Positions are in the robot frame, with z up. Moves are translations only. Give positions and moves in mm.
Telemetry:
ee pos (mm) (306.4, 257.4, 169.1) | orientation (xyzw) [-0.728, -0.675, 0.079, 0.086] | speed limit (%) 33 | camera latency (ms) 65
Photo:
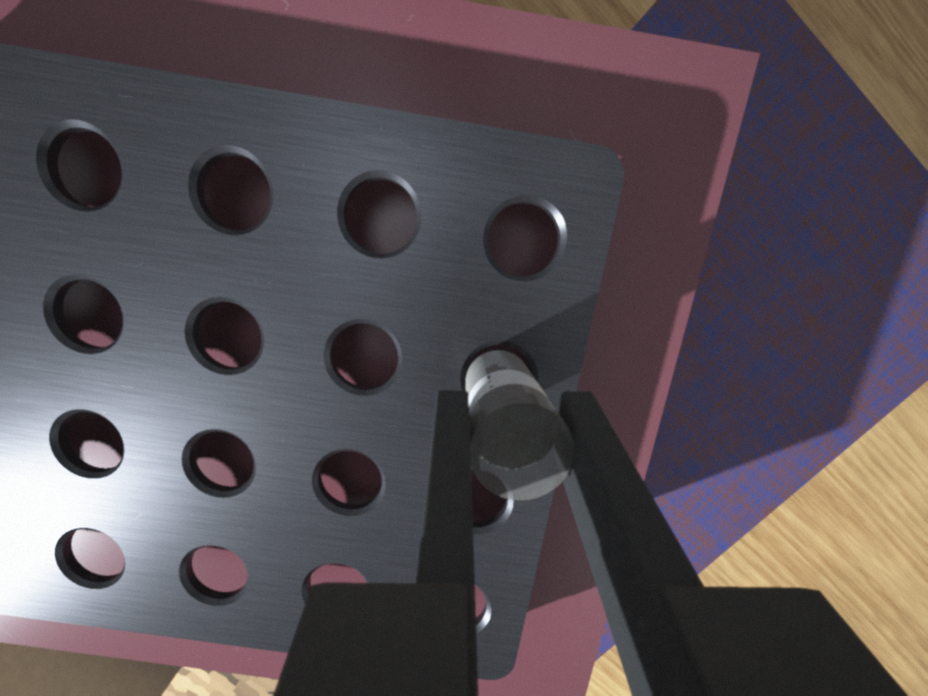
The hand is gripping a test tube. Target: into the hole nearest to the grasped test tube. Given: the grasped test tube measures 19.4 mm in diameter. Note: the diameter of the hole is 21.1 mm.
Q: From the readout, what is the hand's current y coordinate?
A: 257.4 mm
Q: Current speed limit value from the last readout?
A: 33%
